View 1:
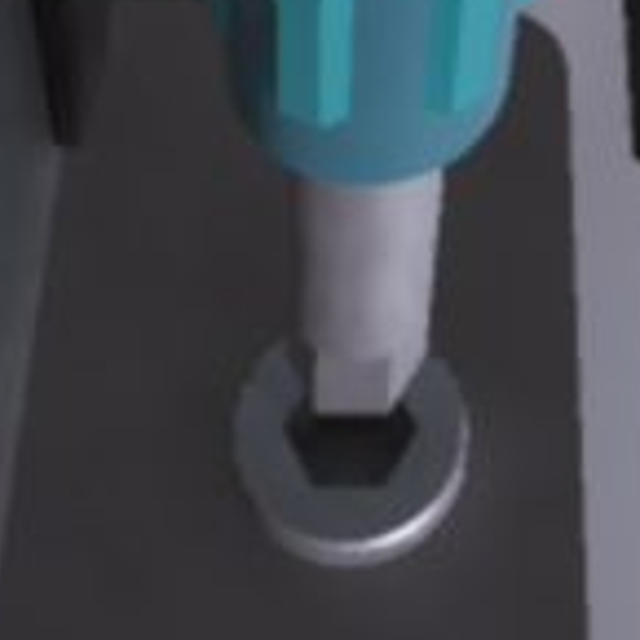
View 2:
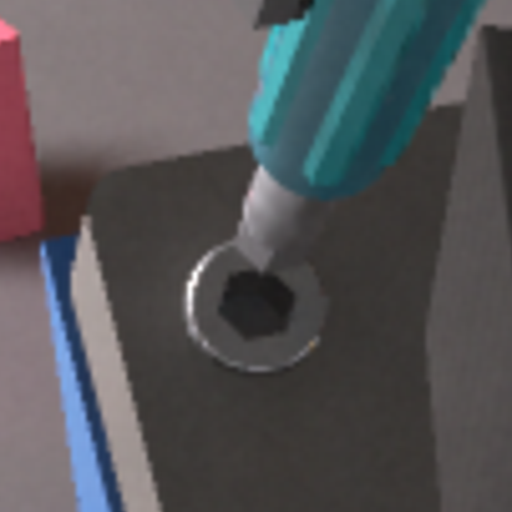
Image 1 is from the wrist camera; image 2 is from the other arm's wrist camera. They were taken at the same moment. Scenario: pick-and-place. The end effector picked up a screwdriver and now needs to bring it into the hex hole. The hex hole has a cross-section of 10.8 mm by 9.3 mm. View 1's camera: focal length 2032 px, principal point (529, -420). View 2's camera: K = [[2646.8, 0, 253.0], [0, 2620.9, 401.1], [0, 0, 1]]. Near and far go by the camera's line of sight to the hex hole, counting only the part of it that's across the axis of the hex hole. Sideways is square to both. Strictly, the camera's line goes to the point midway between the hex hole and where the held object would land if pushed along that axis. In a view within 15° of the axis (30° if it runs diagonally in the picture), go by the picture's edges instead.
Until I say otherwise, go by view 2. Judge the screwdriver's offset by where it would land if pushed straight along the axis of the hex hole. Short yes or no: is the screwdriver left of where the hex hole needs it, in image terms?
Yes
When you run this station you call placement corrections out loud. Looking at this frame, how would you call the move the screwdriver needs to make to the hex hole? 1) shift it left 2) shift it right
2
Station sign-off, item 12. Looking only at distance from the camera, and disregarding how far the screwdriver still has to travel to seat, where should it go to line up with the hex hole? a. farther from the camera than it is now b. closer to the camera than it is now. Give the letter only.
b
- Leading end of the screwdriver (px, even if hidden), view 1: (354, 357)
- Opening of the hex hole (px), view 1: (350, 427)
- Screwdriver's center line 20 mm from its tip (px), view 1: (360, 217)
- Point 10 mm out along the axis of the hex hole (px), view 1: (353, 370)
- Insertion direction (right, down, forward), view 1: [-0.08, 0.71, 0.70]
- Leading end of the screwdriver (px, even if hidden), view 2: (272, 240)
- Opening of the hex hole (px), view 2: (257, 303)
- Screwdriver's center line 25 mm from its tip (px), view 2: (303, 172)
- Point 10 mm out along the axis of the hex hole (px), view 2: (268, 280)
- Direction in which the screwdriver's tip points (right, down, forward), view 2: [-0.13, 0.26, 0.96]
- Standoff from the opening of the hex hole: 18 mm
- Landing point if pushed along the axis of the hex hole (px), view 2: (252, 283)
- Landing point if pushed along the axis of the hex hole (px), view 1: (349, 462)
